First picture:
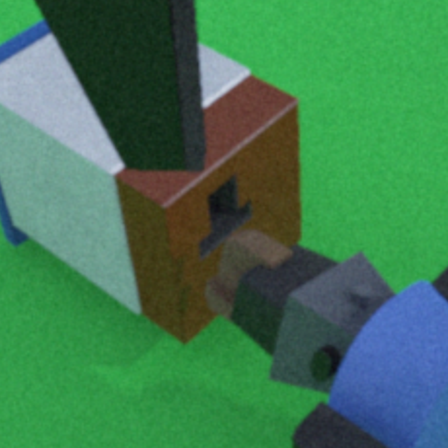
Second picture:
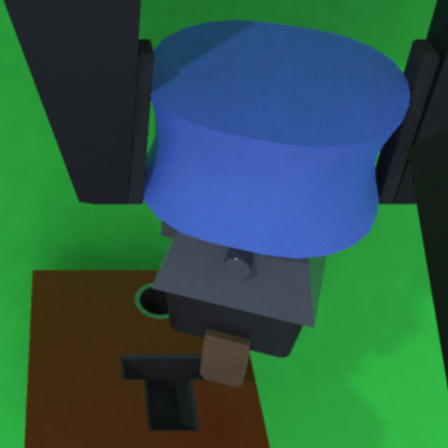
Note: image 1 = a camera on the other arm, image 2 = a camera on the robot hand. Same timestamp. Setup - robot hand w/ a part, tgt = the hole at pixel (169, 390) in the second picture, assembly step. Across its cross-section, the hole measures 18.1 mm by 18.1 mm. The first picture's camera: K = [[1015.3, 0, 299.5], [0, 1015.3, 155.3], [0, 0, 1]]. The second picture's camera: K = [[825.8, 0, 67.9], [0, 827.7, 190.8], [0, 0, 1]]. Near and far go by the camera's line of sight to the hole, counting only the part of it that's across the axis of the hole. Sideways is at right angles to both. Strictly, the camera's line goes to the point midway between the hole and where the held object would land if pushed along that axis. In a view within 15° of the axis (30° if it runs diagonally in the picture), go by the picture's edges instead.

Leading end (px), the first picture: (229, 258)
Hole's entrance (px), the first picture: (224, 212)
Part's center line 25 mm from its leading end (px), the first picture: (311, 310)
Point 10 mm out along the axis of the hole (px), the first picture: (254, 230)
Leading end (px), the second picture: (227, 356)
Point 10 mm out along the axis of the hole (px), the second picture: (173, 360)
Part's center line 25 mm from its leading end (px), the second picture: (242, 266)
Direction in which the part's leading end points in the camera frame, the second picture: [0.01, 0.78, 0.63]
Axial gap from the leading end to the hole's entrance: 11 mm
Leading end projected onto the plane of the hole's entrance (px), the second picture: (221, 392)
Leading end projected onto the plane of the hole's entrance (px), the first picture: (194, 236)
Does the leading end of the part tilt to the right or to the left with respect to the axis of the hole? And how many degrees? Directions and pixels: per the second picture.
Right, 0.9°
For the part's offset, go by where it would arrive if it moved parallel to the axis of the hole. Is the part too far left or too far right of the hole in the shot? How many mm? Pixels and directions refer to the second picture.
Right, 11 mm
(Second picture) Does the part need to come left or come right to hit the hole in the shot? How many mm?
Left, 11 mm
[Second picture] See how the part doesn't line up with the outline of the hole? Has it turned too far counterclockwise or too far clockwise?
clockwise
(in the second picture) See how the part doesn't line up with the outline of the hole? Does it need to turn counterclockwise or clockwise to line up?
counterclockwise
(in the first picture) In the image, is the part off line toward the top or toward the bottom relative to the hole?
Toward the bottom
